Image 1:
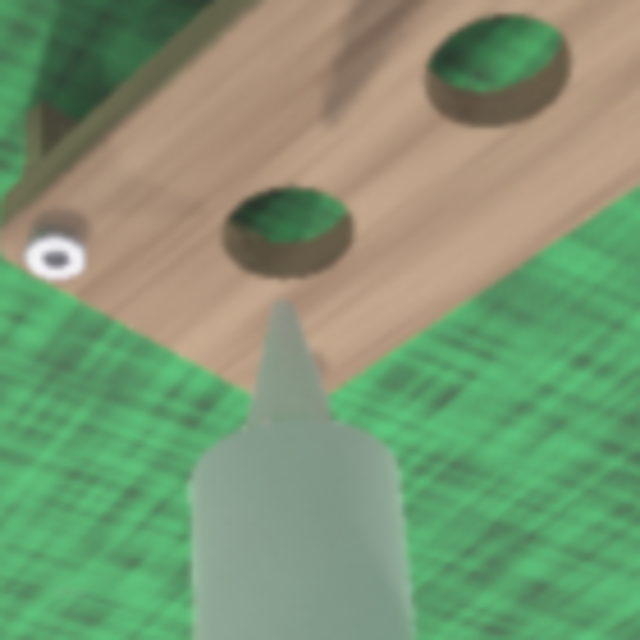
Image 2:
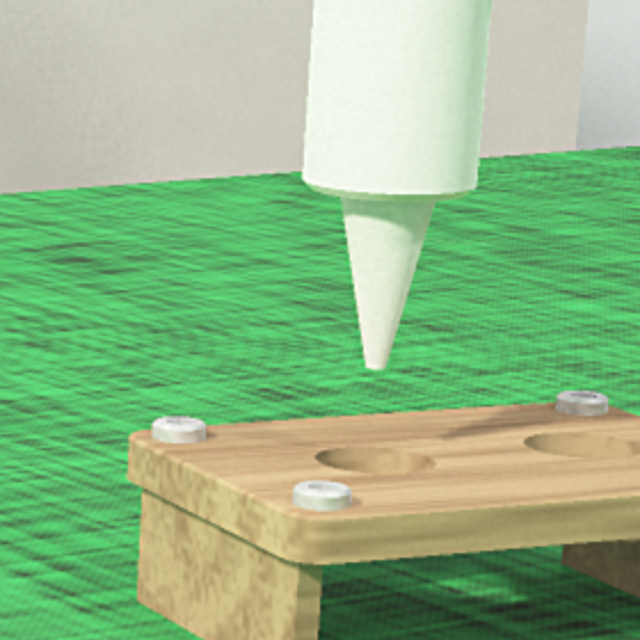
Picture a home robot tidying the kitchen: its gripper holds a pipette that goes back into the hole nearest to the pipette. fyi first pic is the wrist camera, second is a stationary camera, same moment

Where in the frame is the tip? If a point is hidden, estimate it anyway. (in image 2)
(375, 367)
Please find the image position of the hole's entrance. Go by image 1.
(288, 234)
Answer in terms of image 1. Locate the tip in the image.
(283, 307)
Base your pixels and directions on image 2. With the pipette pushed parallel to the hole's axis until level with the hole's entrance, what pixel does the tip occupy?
(369, 457)
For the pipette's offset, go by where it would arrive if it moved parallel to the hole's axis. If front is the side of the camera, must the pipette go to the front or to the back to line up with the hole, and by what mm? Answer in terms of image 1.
To the back, 1.1 mm.
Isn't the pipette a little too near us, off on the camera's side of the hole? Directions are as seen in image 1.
Yes
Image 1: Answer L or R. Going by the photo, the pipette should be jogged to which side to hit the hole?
R
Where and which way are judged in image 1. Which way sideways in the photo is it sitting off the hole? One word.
left
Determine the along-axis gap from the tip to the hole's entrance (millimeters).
10.8 mm
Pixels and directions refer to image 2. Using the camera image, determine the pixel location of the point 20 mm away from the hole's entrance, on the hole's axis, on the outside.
(387, 290)
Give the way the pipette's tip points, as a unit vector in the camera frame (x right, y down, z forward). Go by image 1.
[-0.03, -0.85, 0.53]
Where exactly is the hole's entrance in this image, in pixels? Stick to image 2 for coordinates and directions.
(375, 460)
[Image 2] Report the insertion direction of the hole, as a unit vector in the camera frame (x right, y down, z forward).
[-0.02, 0.95, 0.30]
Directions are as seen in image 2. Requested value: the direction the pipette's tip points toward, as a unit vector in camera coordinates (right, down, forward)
[-0.02, 0.95, 0.30]
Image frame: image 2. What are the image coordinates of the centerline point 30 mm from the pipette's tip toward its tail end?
(394, 107)
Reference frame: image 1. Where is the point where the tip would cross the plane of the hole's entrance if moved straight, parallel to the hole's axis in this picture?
(278, 227)
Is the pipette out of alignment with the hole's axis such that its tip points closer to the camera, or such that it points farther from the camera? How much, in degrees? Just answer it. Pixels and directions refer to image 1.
0°
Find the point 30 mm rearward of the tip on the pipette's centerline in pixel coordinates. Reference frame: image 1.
(299, 557)
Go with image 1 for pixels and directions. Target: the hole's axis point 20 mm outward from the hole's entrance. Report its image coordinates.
(298, 385)
